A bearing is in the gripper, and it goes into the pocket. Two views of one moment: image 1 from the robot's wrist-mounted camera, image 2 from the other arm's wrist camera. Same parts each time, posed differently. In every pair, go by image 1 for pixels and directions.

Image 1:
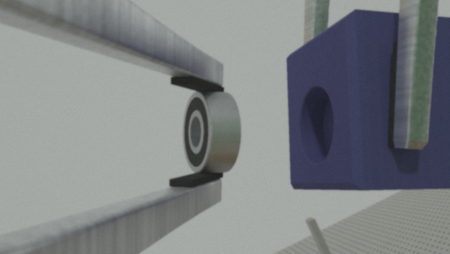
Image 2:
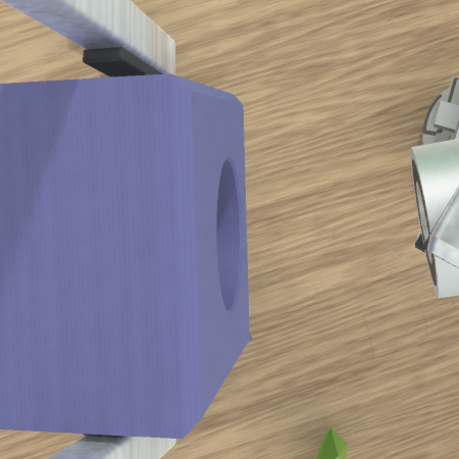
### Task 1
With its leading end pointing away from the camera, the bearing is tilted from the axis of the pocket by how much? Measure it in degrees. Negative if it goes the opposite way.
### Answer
9
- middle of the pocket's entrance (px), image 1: (314, 125)
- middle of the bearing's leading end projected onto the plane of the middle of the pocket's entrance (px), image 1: (317, 133)

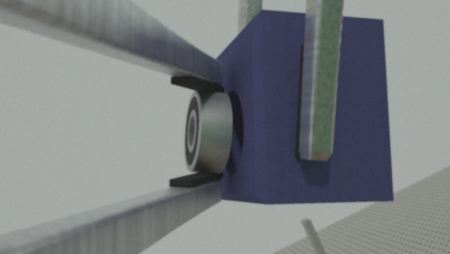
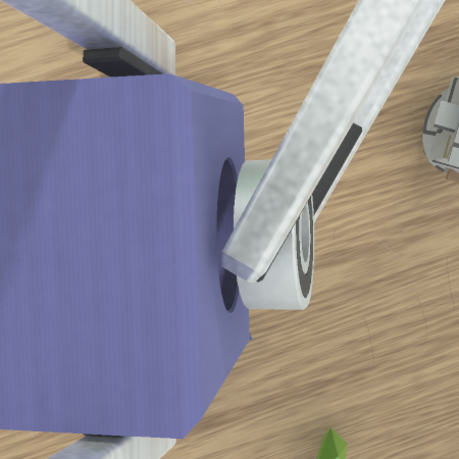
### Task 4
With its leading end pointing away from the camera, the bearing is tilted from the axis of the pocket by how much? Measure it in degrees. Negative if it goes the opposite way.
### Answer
0
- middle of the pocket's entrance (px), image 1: (231, 132)
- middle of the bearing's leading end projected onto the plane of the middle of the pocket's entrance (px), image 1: (231, 133)

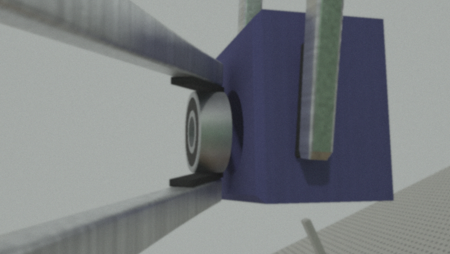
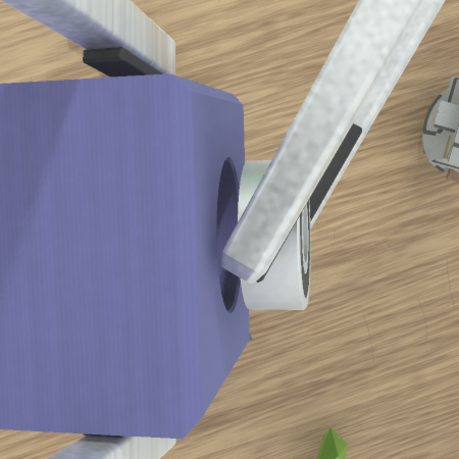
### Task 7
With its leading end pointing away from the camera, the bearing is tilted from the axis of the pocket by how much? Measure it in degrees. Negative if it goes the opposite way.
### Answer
0
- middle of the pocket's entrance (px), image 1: (231, 132)
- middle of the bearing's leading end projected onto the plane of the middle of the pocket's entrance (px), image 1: (231, 132)
